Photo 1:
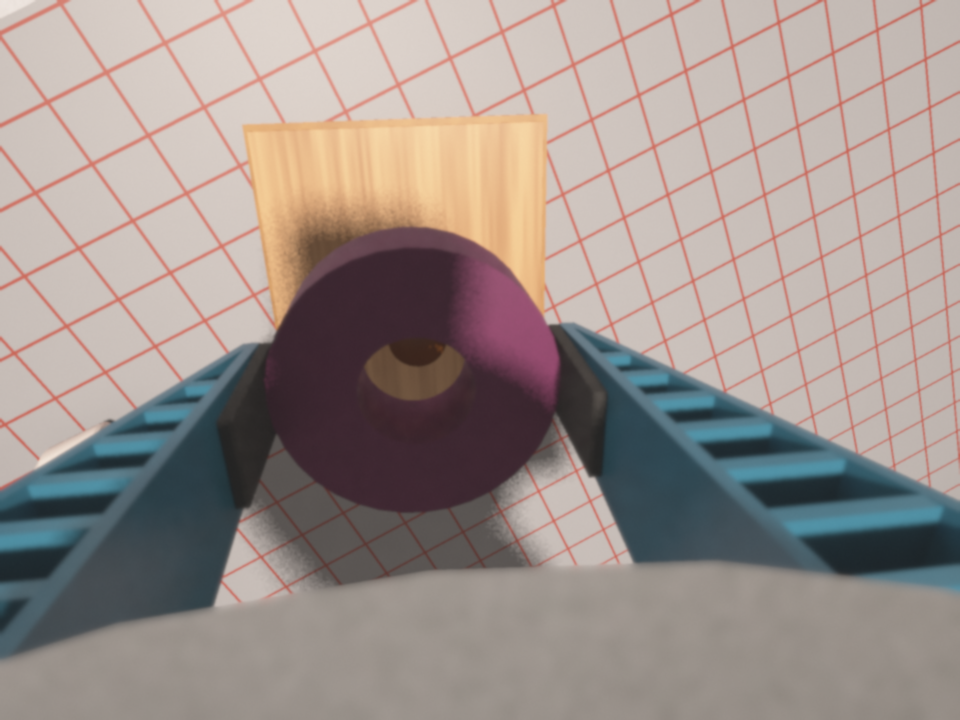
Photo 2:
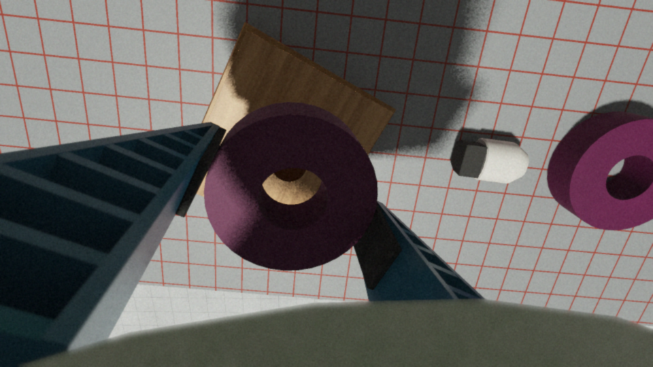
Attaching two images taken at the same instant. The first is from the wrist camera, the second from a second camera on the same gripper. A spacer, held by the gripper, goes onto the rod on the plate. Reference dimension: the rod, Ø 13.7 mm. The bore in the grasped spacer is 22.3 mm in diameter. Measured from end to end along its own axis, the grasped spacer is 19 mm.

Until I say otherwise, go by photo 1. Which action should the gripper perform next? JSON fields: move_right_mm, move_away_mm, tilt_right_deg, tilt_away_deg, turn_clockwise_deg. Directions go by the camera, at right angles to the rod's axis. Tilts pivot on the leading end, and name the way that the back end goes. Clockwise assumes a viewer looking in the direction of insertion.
{"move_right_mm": 0.9, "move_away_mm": 0.2, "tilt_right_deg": -1, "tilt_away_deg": -1, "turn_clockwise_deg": 0}
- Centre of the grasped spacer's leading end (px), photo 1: (414, 354)
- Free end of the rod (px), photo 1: (417, 339)
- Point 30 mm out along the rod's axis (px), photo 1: (420, 394)
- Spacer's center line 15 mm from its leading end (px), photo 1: (416, 383)
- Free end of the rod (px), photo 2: (289, 165)
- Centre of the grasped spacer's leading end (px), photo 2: (291, 177)
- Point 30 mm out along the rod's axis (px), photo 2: (291, 201)
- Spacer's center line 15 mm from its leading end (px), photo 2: (293, 194)
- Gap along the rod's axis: 0.010 m
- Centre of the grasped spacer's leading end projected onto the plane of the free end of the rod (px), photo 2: (291, 167)
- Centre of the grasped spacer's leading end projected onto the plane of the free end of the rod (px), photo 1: (413, 339)

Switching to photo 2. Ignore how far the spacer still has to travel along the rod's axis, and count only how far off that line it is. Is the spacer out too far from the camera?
Yes

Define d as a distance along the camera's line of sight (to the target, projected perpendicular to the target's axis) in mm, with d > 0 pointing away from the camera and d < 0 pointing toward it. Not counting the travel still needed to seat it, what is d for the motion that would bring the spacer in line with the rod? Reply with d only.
-1
